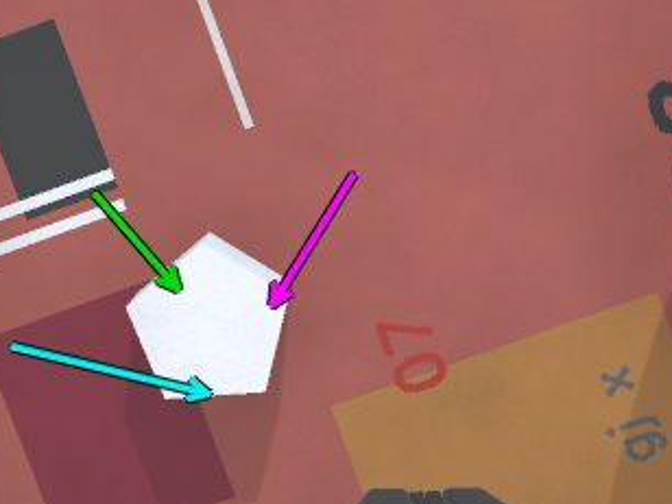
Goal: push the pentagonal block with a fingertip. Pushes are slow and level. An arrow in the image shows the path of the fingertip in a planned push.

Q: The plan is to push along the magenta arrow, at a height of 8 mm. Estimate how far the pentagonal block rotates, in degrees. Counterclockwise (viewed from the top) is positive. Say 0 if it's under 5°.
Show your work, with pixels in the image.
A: The push goes from (352, 175) to (273, 303).
In the image, it goes mostly down.
The center of mass is at (212, 319).
The push's line passes right of the center of mass.
Pushing down, right of the center of mass, turns it clockwise.
Answer: -21
